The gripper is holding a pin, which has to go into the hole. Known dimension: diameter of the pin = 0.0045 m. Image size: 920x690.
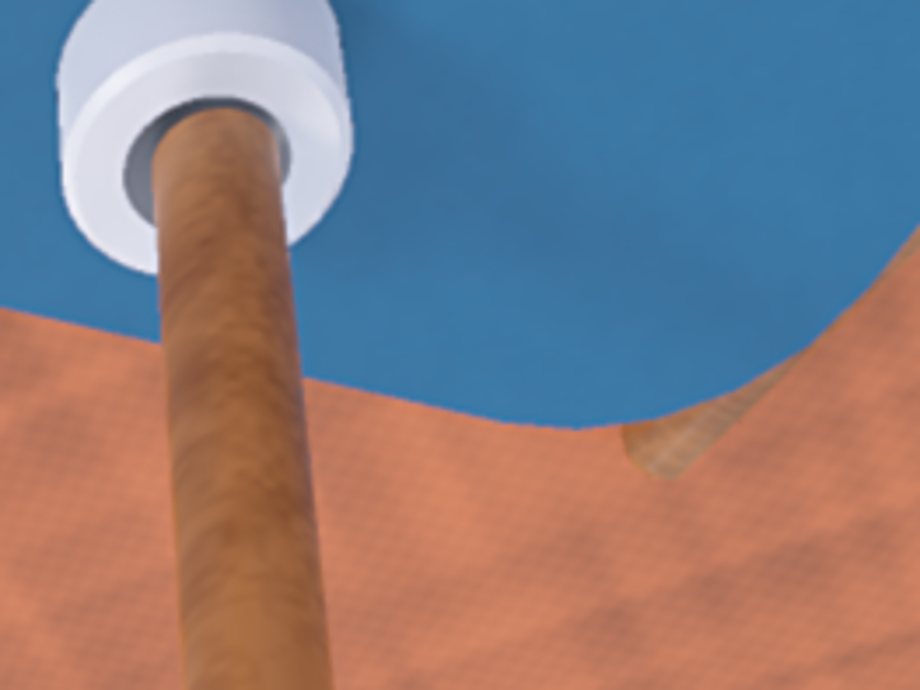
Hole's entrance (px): (206, 168)
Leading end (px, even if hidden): (214, 156)
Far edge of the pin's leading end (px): (218, 196)
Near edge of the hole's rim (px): (199, 97)
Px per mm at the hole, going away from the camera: 23.2
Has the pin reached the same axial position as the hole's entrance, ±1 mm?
Yes
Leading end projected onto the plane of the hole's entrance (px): (214, 152)
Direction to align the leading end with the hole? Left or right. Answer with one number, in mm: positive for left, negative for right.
+0.3
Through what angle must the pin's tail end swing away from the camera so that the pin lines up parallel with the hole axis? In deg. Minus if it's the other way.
+2
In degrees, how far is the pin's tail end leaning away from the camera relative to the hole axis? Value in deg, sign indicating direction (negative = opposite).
-2
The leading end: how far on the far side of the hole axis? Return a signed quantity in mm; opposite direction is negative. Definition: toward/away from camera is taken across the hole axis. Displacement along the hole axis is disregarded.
-0.6
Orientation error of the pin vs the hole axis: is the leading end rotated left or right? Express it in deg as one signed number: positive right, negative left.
+1
